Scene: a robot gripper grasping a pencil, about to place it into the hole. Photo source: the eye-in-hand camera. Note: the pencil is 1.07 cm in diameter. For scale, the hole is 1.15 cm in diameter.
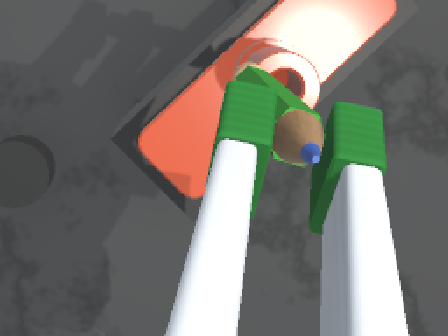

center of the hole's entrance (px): [284, 87]
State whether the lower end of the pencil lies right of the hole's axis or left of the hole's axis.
left
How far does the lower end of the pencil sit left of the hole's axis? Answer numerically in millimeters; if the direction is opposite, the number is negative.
+12.6
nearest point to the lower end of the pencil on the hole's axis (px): [290, 92]
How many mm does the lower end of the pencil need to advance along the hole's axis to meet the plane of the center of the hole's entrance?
Can't tell exactly from nearly end-on: about 9 to 36 mm. A side view would help.
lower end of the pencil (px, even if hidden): [249, 79]
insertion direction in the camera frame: [-0.11, -0.11, 0.99]
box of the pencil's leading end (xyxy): [235, 65, 263, 93]
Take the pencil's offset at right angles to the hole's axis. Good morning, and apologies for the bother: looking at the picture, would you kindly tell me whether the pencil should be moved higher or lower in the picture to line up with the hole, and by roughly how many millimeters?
Lower, by 4.1 mm
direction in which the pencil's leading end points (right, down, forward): [-0.11, -0.11, 0.99]
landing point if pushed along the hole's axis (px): [245, 75]
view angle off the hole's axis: 9 degrees
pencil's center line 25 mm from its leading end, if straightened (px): [255, 87]
